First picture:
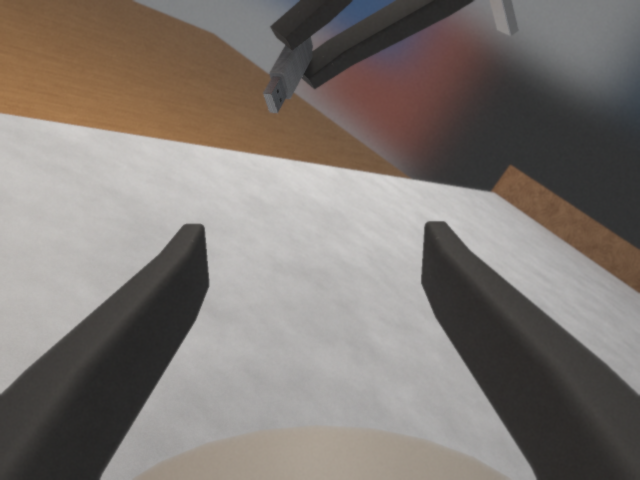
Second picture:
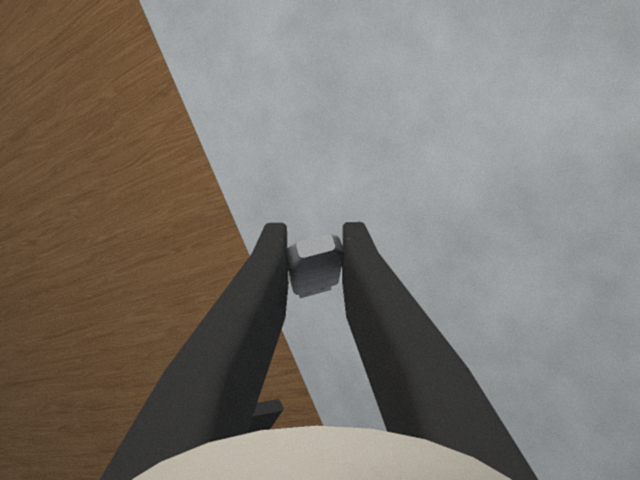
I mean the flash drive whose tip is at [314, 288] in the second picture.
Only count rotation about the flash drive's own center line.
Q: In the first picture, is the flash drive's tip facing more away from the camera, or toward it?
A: Toward

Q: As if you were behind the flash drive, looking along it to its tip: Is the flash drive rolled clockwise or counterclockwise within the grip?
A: Counterclockwise
